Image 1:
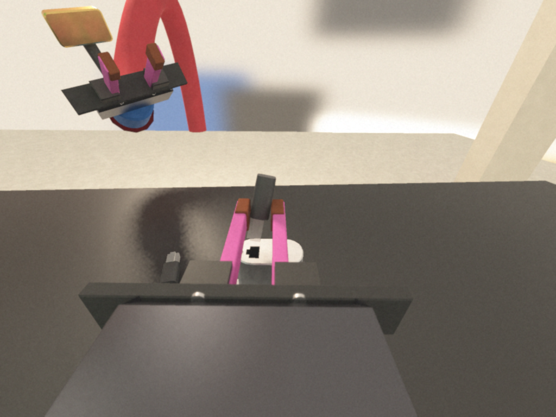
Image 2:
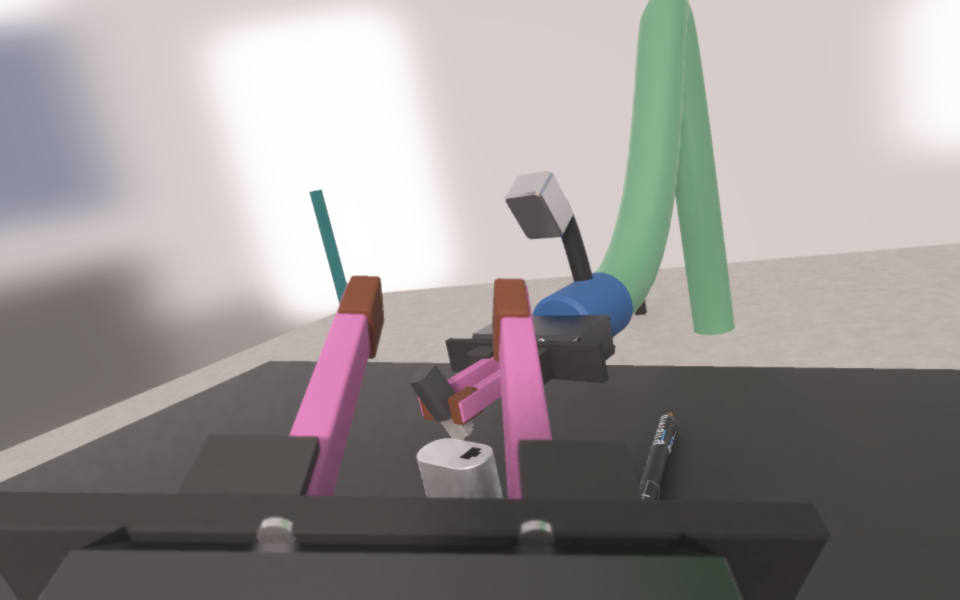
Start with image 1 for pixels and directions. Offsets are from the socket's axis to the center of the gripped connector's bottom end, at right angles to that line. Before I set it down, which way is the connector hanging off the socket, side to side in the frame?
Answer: Right
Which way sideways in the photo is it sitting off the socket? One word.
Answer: right
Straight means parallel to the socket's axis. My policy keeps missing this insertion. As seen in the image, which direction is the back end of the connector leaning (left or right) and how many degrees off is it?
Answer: Right, 11.1 degrees
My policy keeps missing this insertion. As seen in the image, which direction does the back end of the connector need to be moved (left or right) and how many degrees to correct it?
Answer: Left, 11.1 degrees
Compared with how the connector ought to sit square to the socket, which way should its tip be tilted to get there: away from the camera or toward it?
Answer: Away from the camera
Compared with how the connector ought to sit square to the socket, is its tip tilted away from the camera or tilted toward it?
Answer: Toward it
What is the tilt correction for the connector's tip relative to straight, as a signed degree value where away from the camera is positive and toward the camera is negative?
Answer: +16.6°
